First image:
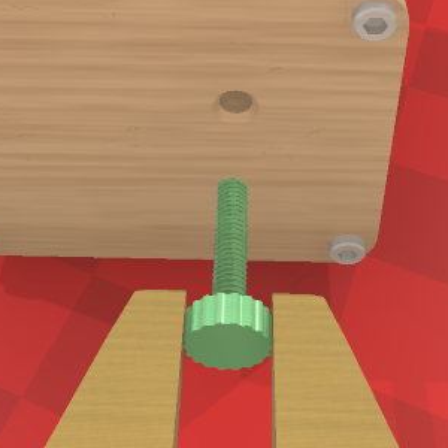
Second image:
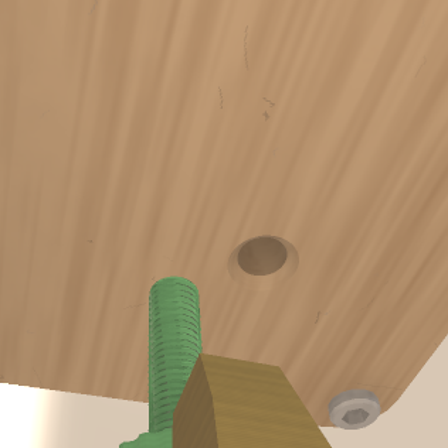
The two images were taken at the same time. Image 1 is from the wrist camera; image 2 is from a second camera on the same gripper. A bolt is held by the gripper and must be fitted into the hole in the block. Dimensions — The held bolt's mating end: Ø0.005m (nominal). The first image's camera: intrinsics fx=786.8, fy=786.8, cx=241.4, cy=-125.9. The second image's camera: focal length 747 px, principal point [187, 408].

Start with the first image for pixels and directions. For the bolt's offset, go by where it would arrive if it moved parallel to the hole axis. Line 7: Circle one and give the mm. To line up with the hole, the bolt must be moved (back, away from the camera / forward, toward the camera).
Forward, toward the camera, 10.2 mm
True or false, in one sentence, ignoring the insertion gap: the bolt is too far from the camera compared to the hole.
True, it is too far from the camera.
